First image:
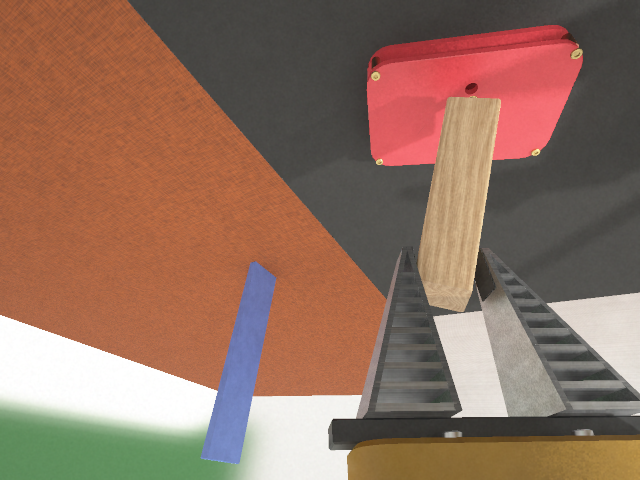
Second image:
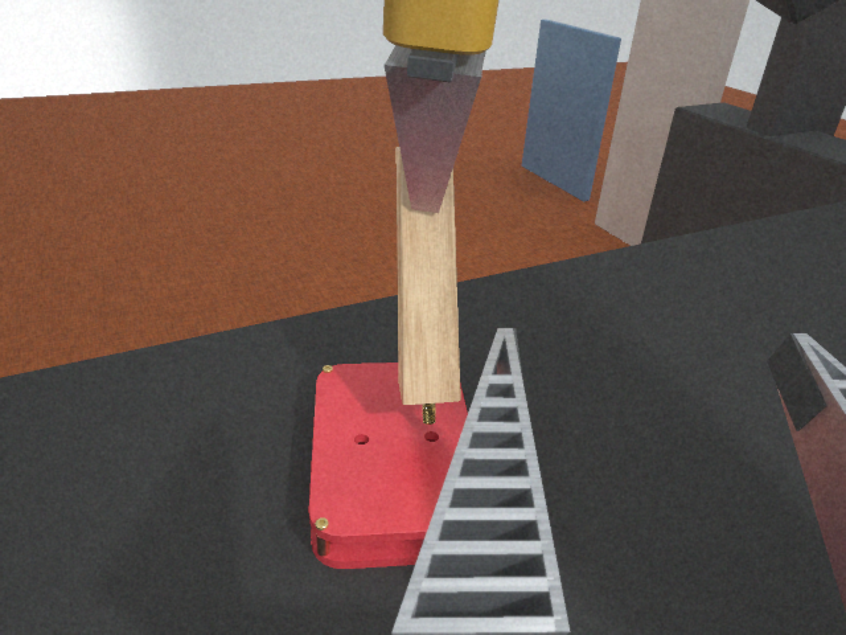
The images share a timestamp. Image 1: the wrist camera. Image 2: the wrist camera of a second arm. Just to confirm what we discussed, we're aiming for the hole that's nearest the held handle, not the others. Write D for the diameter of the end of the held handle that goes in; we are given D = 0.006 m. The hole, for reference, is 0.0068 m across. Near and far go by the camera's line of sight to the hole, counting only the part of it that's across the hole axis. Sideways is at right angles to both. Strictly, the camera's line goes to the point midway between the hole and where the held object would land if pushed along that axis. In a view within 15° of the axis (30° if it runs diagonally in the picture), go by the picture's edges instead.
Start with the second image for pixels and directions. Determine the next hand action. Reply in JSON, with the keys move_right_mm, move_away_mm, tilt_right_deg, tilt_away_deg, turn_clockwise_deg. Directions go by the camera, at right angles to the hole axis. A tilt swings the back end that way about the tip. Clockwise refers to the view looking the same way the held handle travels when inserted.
{"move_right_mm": 1.5, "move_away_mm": -0.1, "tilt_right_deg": 4, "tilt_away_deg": -13, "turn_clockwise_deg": 0}
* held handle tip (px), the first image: [472, 100]
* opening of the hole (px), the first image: [471, 88]
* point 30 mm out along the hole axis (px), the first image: [480, 122]
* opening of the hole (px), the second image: [431, 436]
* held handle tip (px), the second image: [429, 421]
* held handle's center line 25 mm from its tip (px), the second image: [428, 370]
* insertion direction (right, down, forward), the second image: [-0.04, 0.84, 0.54]
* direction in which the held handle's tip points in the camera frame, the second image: [0.02, 0.94, 0.33]
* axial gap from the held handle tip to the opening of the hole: 9 mm
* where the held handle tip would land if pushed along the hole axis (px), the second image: [428, 436]
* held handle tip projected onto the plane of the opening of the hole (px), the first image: [470, 91]

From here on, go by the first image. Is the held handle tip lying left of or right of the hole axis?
left
